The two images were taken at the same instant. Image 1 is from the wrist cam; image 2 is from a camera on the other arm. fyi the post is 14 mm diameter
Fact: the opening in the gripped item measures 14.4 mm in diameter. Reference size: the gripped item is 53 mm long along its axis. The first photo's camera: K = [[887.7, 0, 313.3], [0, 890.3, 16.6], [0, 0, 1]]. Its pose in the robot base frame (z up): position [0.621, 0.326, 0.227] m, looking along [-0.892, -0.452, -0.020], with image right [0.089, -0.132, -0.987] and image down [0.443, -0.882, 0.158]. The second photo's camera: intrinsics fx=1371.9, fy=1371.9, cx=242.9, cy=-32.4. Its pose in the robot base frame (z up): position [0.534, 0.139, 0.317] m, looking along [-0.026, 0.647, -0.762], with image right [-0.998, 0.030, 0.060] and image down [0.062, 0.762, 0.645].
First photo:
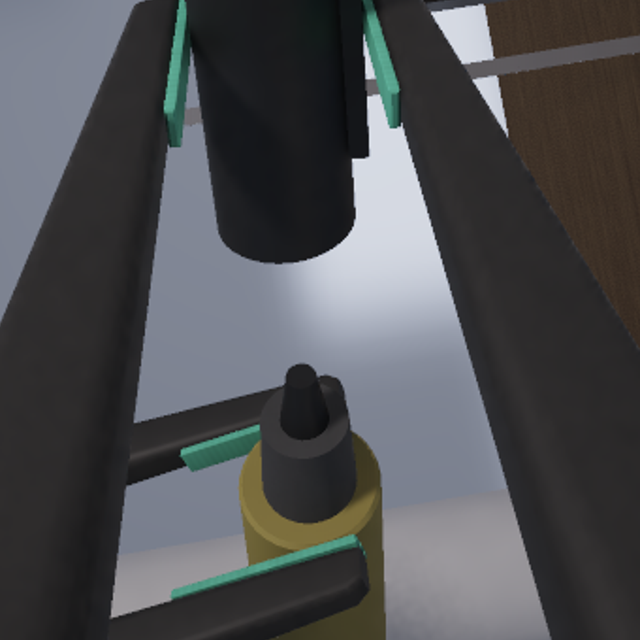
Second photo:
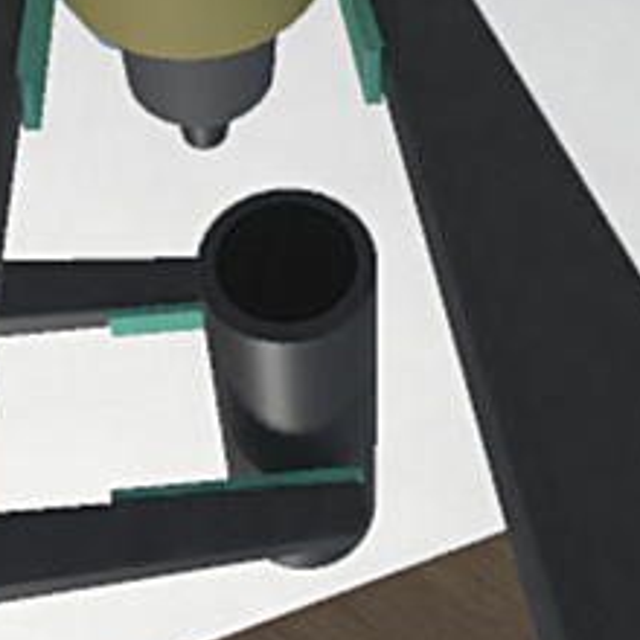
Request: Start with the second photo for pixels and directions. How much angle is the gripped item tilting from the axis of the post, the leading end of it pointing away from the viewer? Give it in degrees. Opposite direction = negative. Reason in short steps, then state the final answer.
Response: Leading end at (286, 260)
30 mm back along its center line: (297, 408)
If it were straight, that would be at (287, 405)
The difference has a component of 3.3 px toward the viewer
At about 8.12 px/mm, that's 3.3 / 8.12 = 0.4 mm
Its tail end leans asin(0.4 / 30) = 1° that way, so its leading end points away from the viewer
Final answer: 1

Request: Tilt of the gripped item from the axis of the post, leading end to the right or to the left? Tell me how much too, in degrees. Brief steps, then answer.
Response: Leading end at (286, 260)
30 mm back along its center line: (297, 408)
If it were straight, that would be at (287, 405)
The difference has a component of 10.0 px to the right
At about 8.7 px/mm, that's 10.0 / 8.7 = 1.1 mm
Its tail end leans asin(1.1 / 30) = 2° that way, so its leading end points to the left
Final answer: Left, 2°

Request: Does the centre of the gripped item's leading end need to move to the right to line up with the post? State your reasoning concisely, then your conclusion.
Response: Leading end at (286, 260), post at (205, 131)
Gap along the axis ≈ 21.2 mm
Pushed straight on, it lands at (285, 127)
Its miss has a component of 80.2 px to the right
Scale that way ≈ 11.27 px/mm
Offset = 80.2 / 11.27 = 7.1 mm
Final answer: No
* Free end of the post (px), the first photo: (301, 375)
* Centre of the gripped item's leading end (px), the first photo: (286, 218)
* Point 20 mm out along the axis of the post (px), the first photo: (291, 262)
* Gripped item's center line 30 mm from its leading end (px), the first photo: (265, 12)
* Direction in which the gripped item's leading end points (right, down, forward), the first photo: [0.07, 0.91, 0.42]
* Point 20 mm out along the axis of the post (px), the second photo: (214, 258)
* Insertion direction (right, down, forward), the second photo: [-0.03, -0.71, -0.70]
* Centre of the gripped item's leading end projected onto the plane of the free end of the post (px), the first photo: (296, 335)

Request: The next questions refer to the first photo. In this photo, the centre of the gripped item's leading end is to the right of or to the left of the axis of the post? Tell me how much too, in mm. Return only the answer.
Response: Left, 0.1 mm
